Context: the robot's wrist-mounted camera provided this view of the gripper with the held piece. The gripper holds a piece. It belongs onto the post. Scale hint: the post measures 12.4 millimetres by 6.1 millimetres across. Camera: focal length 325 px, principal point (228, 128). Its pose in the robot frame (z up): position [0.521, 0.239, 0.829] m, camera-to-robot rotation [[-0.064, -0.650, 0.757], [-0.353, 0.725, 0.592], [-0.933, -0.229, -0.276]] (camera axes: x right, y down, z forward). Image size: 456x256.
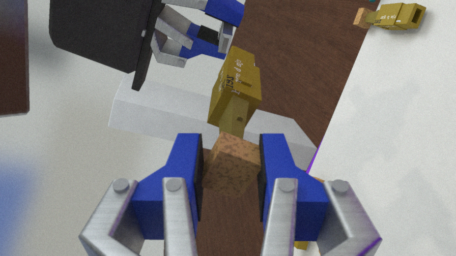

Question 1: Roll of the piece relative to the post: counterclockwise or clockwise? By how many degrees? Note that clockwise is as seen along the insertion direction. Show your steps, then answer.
Across its leading end, its midline runs from (224, 60) to (246, 69)
Matched to the post, that would run from (224, 62) to (247, 68)
So it's rolled about 10° clockwise
Answer: Clockwise, 10°
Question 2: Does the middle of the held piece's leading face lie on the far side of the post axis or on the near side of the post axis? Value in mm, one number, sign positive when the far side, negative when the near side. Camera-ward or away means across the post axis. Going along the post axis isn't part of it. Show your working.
Leading end at (235, 65), post at (225, 45)
Gap along the axis ≈ 20.9 mm
Pushed straight on, it lands at (236, 48)
Its miss has a component of 3.0 px to the far side
Scale that way ≈ 1.55 px/mm
Offset = 3.0 / 1.55 = 1.9 mm
Answer: 1.9
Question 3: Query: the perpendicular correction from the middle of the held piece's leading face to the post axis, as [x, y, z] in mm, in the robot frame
[0.7, 0.3, 7.2]
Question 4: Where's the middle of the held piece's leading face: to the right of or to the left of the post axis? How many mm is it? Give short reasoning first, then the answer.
Leading end at (235, 65), post at (225, 45)
Gap along the axis ≈ 20.9 mm
Pushed straight on, it lands at (236, 48)
Its miss has a component of 11.5 px right
Scale that way ≈ 1.66 px/mm
Offset = 11.5 / 1.66 = 6.9 mm
Answer: Right, 6.9 mm
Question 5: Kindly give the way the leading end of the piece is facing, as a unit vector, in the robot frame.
[0.99, 0.02, -0.12]
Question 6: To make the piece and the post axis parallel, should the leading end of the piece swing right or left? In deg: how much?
Left, 1°
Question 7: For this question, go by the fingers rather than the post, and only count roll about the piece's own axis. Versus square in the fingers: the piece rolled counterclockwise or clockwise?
Clockwise
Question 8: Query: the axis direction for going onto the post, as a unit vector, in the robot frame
[0.99, 0.00, -0.10]
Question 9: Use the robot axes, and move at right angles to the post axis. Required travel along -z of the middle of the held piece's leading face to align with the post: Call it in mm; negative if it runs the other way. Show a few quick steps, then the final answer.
Move right ≈ -6.9 mm, along [-0.09, -0.31, -0.95]
Move to the far side ≈ -2.0 mm, along [-0.03, 0.95, -0.31]
z: -6.9 × -0.95 + -2.0 × -0.31 = 7.2 mm
Answer: -7.2
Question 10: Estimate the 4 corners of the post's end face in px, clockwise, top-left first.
(224, 37), (229, 38), (225, 52), (220, 51)
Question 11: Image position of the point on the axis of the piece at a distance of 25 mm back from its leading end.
(234, 87)
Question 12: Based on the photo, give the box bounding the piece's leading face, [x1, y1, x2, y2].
[217, 44, 255, 83]
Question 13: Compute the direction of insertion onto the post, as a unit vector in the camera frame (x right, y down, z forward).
[0.03, -0.62, 0.78]
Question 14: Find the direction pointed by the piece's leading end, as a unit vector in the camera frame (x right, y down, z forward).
[0.04, -0.60, 0.80]
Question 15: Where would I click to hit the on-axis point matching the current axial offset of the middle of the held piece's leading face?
(223, 61)
